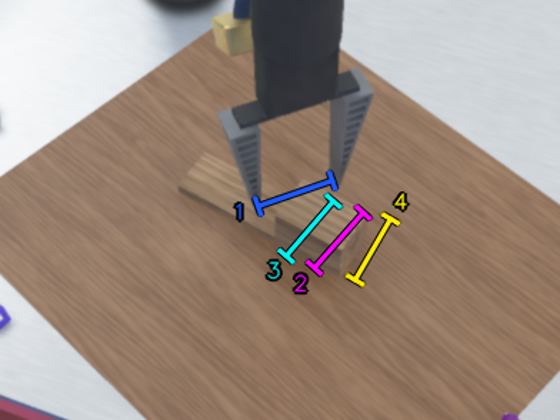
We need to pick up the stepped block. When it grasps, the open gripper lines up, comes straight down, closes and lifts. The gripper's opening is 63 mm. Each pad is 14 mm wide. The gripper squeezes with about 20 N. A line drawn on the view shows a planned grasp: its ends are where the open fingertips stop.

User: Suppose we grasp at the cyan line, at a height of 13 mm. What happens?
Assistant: It's held firmly, and lifts cleanly.
